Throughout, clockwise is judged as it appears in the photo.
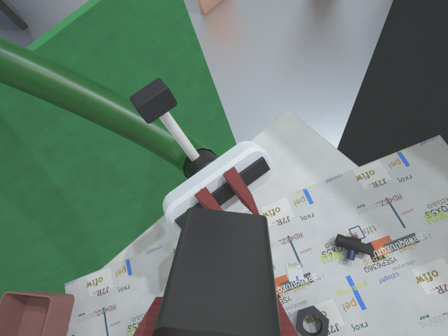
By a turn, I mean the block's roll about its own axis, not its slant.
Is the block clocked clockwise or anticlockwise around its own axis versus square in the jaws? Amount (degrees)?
6° clockwise
